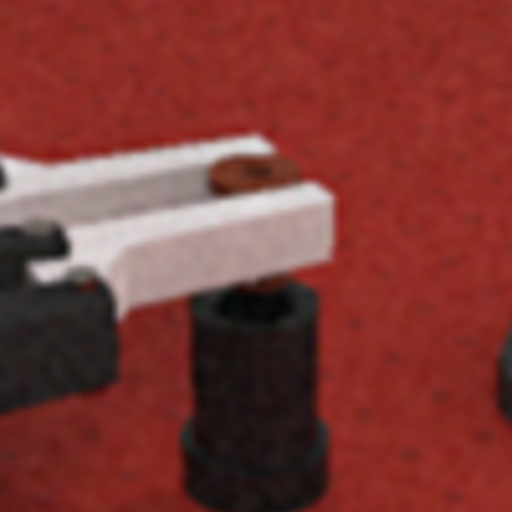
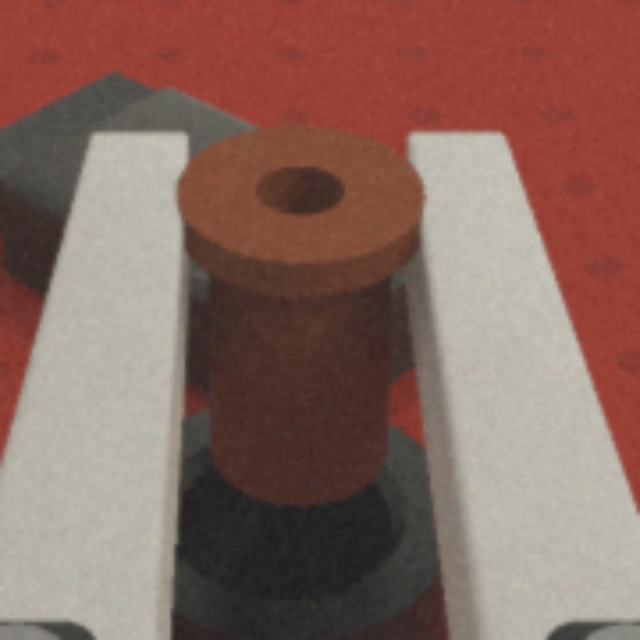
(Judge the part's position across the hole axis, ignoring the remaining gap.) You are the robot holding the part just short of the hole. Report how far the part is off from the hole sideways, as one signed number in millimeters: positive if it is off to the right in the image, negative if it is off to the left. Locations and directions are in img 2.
+0.8 mm
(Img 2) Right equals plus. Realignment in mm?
-0.8 mm
